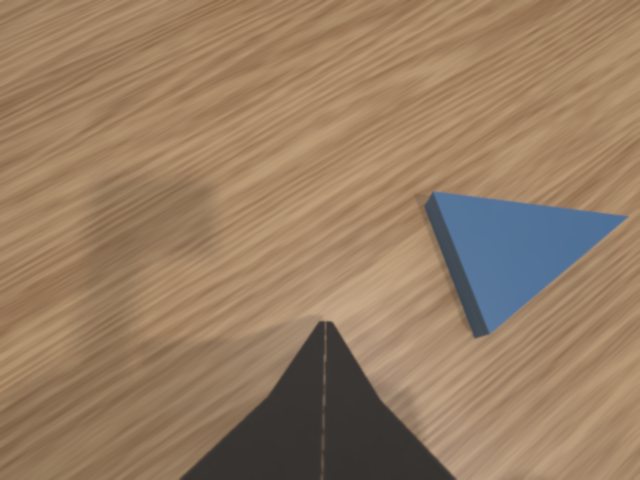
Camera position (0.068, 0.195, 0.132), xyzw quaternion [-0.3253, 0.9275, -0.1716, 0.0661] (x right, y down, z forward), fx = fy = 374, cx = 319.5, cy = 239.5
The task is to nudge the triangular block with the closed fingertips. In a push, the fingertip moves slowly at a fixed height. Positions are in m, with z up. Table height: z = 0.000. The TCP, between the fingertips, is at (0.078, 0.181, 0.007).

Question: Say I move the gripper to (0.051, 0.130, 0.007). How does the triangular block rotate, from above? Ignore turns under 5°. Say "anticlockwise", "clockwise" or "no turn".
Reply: no turn

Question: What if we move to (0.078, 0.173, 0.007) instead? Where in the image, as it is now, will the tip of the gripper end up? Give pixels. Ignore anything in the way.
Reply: (339, 308)

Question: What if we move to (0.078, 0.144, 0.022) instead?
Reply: (397, 228)

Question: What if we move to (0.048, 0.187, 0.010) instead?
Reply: (393, 405)

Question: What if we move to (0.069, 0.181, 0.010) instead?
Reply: (348, 343)

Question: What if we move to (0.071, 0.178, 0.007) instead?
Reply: (348, 333)

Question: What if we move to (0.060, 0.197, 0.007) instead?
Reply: (338, 407)
